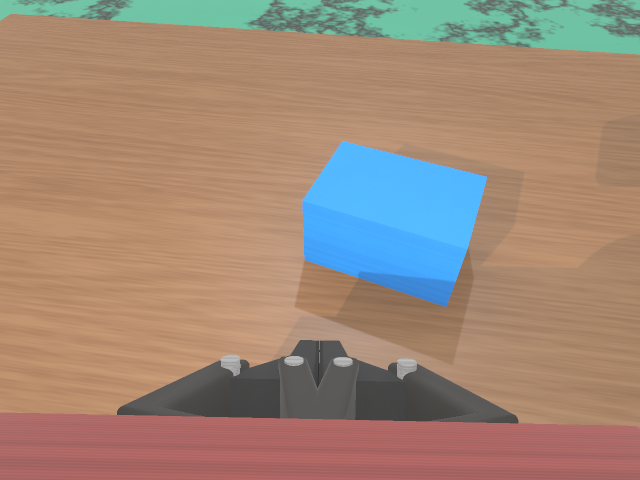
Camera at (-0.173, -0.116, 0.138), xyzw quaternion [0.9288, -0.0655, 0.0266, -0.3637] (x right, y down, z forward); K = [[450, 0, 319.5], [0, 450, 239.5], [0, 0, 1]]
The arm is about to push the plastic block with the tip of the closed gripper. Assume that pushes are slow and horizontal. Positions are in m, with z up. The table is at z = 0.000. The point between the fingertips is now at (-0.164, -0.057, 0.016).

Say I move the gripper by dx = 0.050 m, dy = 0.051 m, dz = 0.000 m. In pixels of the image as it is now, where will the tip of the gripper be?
(432, 230)

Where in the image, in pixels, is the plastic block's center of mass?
(392, 220)

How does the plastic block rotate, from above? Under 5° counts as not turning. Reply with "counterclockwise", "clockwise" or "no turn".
counterclockwise

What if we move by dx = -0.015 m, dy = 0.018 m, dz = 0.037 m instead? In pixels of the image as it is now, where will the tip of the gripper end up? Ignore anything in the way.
(248, 245)
